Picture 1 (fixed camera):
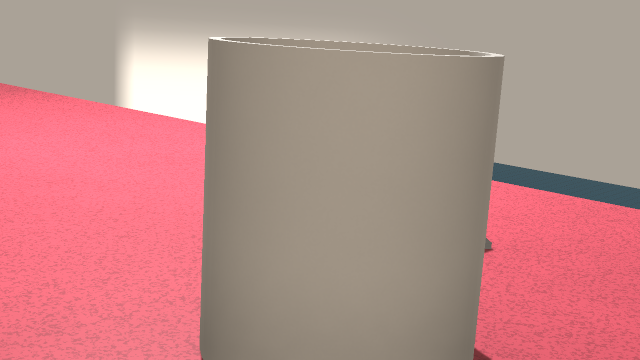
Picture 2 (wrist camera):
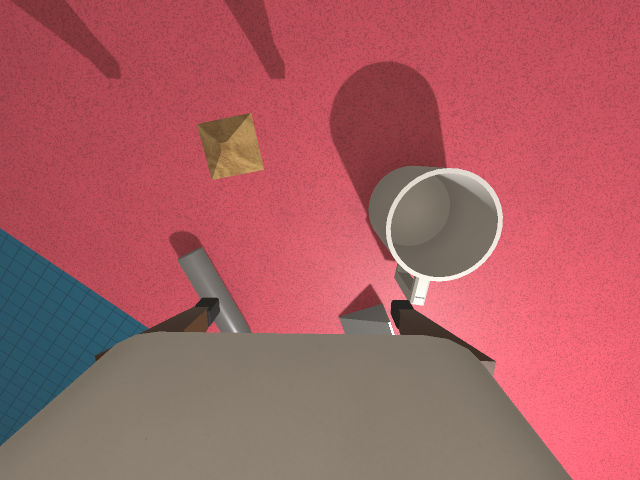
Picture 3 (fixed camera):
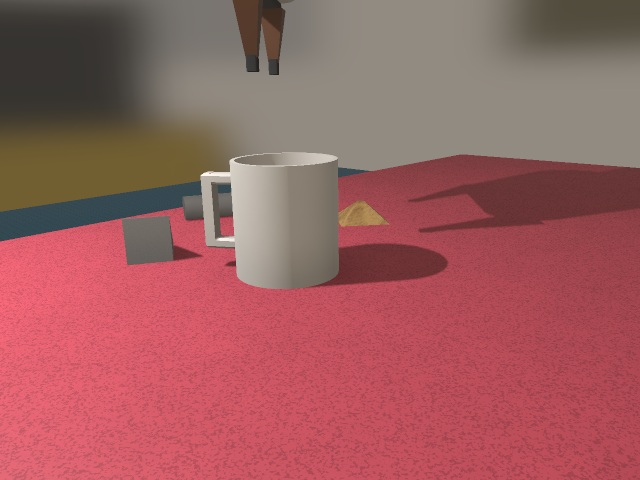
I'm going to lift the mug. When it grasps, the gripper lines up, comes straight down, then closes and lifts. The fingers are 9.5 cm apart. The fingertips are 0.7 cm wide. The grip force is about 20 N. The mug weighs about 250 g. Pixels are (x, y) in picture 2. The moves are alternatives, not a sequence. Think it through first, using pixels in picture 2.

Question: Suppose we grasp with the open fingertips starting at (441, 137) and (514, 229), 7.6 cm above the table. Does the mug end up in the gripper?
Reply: Way in: clear.
The fingers overlap it by 1.8 cm from their tips.
They meet a corner or a slope.
That's too steep for friction to hold.
Answer: No

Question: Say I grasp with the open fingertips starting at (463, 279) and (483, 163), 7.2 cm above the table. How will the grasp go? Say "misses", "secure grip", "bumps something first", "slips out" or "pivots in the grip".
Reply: Way in: clear.
The fingers overlap it by 2.1 cm from their tips.
They meet a corner or a slope.
That's too steep for friction to hold.
Answer: slips out
